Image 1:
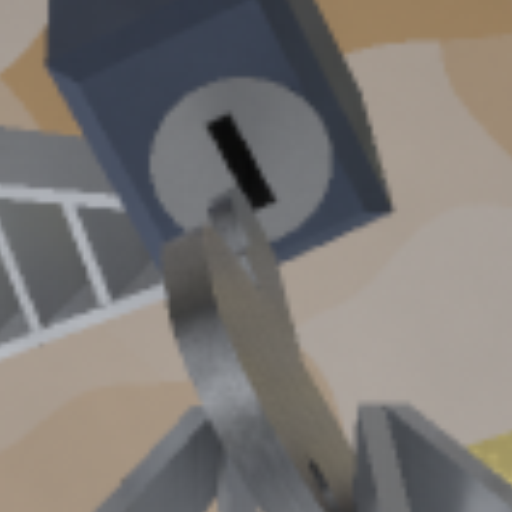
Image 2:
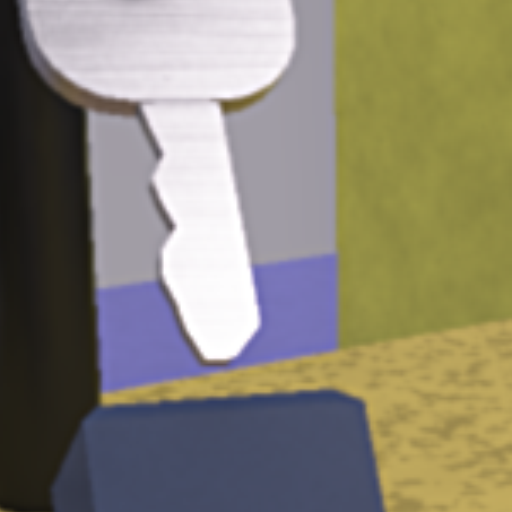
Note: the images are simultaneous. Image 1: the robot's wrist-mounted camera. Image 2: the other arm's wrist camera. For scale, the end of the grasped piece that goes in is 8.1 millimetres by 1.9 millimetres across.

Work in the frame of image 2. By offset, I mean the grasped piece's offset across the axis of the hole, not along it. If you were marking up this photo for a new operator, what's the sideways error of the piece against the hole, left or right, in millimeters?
Right, 1 mm

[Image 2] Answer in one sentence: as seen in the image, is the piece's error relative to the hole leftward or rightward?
Its error is rightward.

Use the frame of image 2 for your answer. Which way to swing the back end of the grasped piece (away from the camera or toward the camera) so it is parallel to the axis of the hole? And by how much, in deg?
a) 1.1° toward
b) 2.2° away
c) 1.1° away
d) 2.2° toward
d

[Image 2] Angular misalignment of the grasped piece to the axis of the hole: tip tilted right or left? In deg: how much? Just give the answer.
Right, 0.4°
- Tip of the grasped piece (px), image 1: [235, 205]
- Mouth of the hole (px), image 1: [241, 163]
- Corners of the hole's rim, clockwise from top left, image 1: [204, 124], [229, 112], [276, 201], [252, 213]
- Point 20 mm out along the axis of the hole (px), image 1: [255, 268]
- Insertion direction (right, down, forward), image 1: [-0.02, -0.40, 0.92]
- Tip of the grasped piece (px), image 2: [216, 361]
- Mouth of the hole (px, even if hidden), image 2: [215, 427]
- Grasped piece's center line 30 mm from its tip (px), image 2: [166, 65]
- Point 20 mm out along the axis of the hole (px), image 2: [182, 218]
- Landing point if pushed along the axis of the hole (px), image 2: [226, 422]
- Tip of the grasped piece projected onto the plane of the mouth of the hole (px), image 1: [232, 177]
